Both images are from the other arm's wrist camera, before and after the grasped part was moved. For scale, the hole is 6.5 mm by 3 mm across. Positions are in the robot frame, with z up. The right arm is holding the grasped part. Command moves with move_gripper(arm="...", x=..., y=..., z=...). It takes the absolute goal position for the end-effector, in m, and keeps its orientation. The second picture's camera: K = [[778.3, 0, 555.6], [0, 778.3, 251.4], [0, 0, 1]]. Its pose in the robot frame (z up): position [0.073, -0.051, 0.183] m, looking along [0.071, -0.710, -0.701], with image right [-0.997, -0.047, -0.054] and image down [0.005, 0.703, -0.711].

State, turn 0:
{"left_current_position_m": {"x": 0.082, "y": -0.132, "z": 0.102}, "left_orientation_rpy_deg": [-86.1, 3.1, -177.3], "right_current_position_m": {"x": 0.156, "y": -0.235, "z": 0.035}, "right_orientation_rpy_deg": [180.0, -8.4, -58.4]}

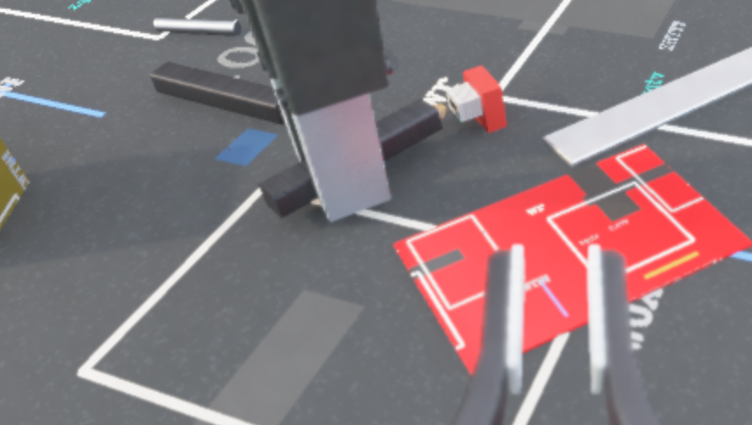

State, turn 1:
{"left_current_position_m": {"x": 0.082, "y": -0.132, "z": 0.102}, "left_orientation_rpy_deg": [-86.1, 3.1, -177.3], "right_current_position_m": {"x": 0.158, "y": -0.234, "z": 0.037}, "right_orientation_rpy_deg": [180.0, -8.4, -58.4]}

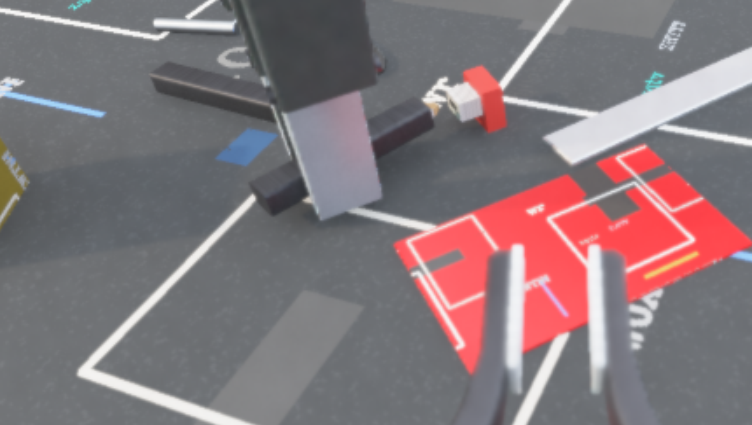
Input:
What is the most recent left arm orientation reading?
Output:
[-86.1, 3.1, -177.3]

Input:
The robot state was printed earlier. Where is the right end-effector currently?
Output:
{"x": 0.158, "y": -0.234, "z": 0.037}
